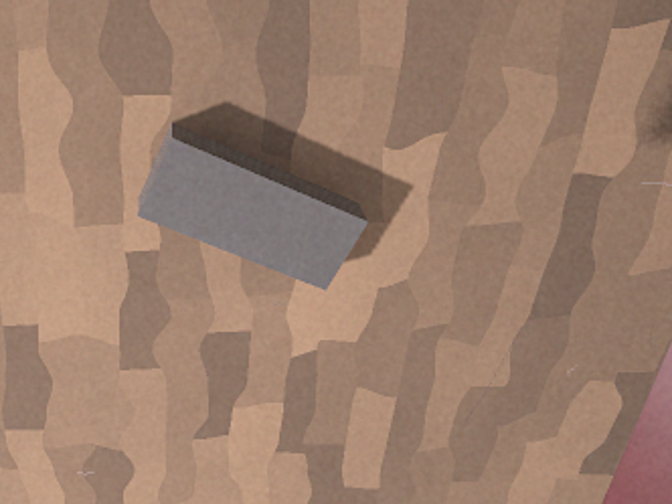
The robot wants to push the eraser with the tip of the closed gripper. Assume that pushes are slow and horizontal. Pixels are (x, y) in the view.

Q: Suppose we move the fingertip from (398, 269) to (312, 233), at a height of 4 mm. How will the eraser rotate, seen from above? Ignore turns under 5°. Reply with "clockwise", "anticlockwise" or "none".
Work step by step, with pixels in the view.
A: In the view, it goes mostly left.
The center of mass is at (251, 209).
The push's line passes through the center of mass.
Pushing left, through the center of mass, slides it with almost no turn.
Answer: none
